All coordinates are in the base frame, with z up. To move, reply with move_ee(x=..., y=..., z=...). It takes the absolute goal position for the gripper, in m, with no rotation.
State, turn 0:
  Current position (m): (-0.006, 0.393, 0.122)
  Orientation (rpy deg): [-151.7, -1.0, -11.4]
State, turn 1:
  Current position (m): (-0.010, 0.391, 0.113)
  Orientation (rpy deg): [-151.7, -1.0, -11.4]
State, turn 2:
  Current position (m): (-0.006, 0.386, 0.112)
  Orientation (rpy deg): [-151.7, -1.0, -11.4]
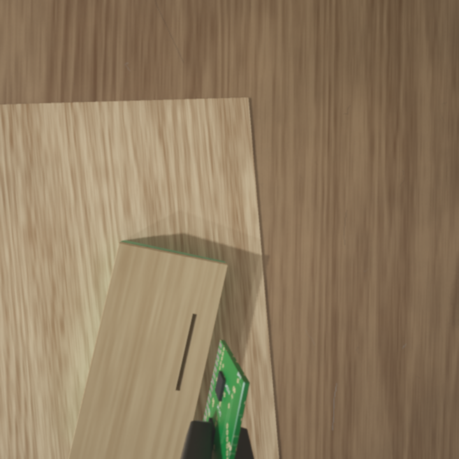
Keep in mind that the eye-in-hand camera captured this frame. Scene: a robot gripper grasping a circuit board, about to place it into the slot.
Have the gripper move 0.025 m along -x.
move_ee(x=-0.031, y=0.386, z=0.112)
